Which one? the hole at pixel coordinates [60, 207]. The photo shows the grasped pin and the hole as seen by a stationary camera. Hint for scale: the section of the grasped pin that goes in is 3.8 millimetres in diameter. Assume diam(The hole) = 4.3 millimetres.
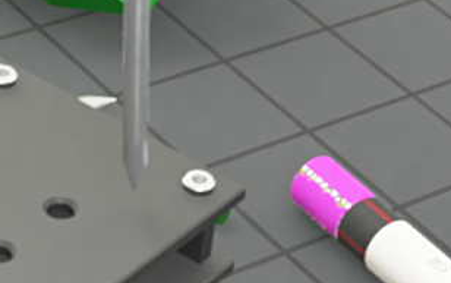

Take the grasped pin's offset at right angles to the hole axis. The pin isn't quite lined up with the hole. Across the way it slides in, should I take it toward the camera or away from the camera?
toward
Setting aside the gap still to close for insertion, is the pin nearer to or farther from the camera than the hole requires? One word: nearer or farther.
farther
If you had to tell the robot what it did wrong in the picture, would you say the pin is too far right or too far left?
I'd say it's too far right.
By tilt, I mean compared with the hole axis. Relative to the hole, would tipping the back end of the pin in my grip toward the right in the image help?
Yes
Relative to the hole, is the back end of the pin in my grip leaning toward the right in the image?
No
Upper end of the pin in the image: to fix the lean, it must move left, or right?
right
